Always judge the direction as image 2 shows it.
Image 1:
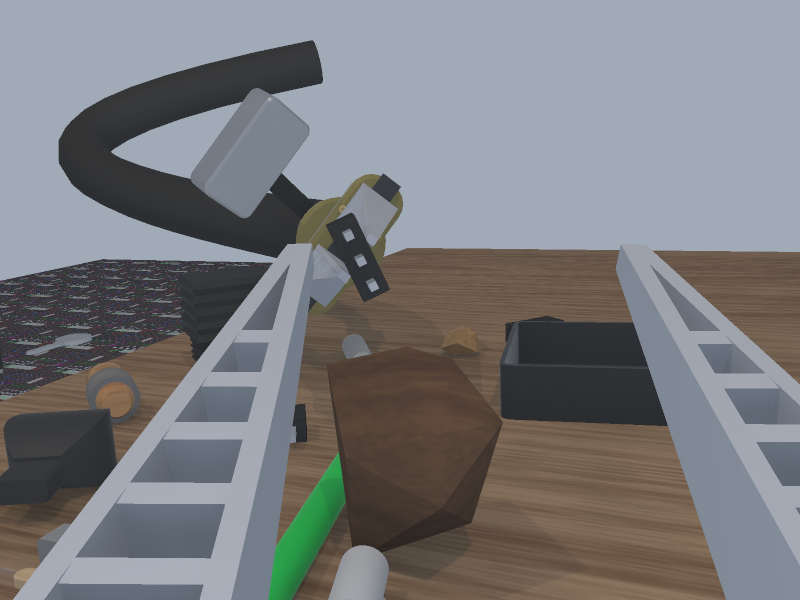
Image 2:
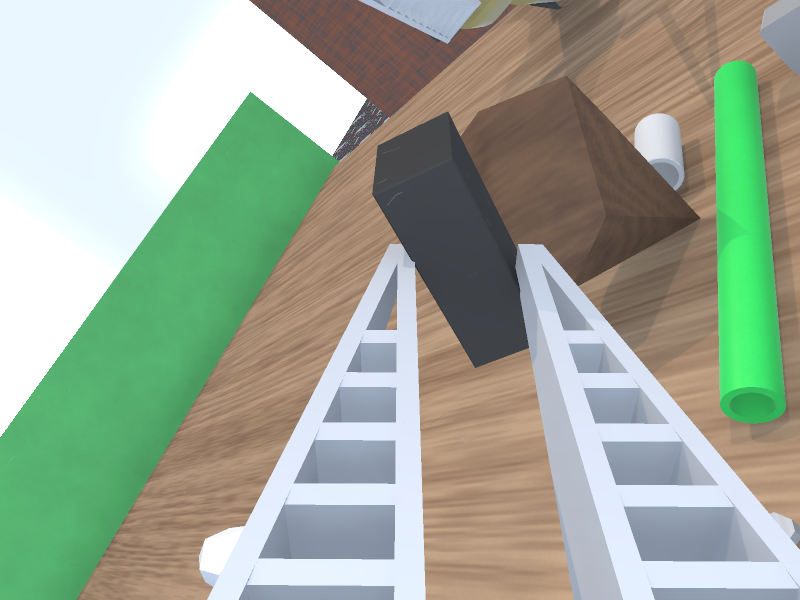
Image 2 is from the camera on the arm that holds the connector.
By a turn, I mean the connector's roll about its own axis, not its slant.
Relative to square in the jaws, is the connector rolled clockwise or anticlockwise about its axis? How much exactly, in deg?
28 deg anticlockwise
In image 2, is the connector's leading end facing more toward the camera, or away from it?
away
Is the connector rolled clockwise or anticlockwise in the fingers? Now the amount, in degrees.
28 deg anticlockwise
